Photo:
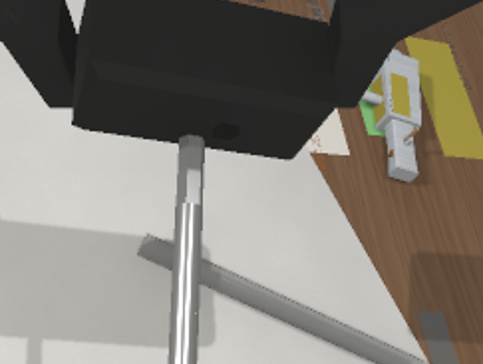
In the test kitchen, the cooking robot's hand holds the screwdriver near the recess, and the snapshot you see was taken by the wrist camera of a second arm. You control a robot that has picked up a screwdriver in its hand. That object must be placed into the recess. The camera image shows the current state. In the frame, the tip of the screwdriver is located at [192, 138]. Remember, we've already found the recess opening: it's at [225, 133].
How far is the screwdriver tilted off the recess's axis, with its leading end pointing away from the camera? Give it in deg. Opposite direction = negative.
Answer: -10
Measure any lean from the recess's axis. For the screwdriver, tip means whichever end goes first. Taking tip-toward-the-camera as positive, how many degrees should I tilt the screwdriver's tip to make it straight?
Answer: -10 degrees
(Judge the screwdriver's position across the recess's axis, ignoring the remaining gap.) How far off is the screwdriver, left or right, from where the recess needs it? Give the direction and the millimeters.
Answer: 5 mm left
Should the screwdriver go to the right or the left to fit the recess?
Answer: It should go to the right.
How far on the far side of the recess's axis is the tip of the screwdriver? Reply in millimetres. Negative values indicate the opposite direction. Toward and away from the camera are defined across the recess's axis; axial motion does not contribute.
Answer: -1
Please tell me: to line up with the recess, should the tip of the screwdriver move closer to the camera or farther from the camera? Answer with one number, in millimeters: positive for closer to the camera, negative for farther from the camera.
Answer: -1
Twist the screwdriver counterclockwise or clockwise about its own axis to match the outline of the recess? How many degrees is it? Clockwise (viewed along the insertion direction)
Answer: Unclear from this view: probably between 19° clockwise and 13° counterclockwise. I'd look again from closer, or from another side.
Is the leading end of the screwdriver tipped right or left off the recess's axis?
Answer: right
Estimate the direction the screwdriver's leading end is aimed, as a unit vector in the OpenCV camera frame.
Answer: [0.03, -0.98, 0.21]
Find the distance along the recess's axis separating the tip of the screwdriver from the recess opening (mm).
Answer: 1 mm
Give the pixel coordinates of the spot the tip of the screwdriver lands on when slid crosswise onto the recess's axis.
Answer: [225, 141]
